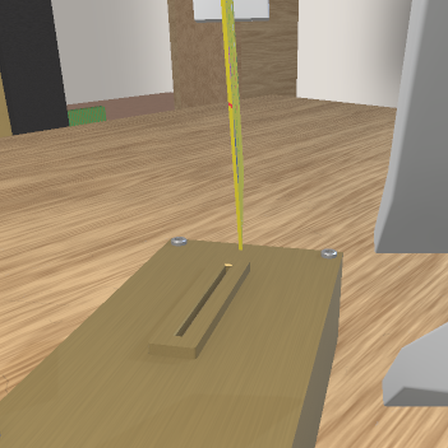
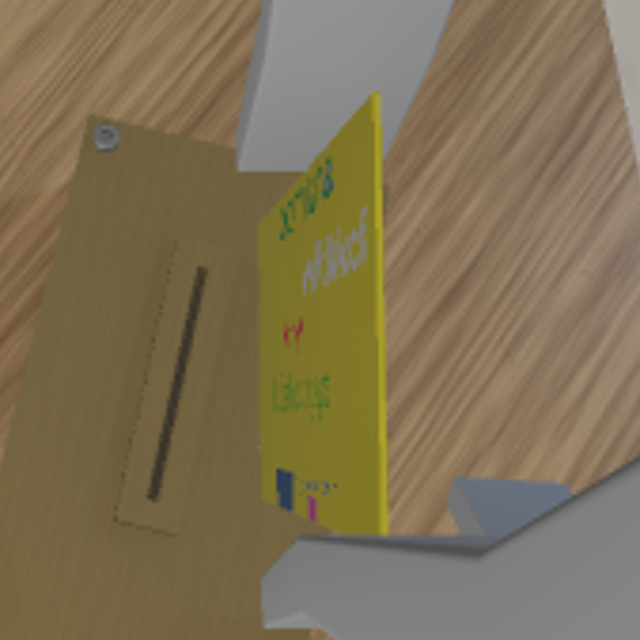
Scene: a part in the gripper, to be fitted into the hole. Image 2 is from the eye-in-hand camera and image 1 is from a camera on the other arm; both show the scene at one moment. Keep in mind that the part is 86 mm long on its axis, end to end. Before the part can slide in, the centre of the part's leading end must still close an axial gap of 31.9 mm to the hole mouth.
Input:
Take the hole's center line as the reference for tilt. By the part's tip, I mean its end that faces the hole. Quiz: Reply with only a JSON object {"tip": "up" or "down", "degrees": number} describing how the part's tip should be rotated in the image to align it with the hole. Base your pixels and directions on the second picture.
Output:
{"tip": "down", "degrees": 9}

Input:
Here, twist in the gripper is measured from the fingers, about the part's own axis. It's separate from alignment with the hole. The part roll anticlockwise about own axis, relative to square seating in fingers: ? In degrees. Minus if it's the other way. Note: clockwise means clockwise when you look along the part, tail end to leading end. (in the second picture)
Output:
0

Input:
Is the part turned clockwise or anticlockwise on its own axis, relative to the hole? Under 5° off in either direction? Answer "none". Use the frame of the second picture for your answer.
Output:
anticlockwise

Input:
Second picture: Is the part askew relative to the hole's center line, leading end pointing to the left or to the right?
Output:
right

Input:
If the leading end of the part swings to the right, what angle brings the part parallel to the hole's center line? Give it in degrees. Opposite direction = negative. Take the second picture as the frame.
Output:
-2

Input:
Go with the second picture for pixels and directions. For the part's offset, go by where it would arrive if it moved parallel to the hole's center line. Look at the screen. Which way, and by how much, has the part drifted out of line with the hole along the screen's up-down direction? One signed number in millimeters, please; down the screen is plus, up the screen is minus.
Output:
+2.6 mm

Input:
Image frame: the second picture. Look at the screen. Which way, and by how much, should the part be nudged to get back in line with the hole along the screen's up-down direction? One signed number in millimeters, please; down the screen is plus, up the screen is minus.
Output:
-2.6 mm

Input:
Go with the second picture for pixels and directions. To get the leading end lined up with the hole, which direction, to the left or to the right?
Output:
left

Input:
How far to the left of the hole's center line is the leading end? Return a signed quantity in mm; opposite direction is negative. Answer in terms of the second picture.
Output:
-12.5
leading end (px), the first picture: (241, 206)
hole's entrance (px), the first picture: (206, 295)
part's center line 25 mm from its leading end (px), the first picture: (236, 125)
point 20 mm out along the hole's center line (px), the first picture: (203, 239)
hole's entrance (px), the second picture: (178, 380)
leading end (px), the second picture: (261, 360)
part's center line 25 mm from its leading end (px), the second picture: (285, 352)
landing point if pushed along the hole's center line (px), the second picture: (233, 391)
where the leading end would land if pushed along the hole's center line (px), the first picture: (243, 298)
